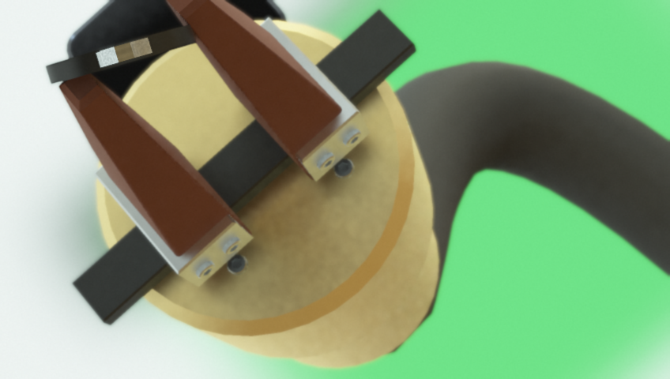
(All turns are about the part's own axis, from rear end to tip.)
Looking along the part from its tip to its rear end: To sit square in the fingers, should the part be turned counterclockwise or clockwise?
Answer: Counterclockwise
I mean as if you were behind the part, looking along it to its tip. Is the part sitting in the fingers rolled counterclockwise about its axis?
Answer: Yes
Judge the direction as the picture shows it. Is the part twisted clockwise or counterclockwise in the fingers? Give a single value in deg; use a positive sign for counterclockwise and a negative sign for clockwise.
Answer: -25
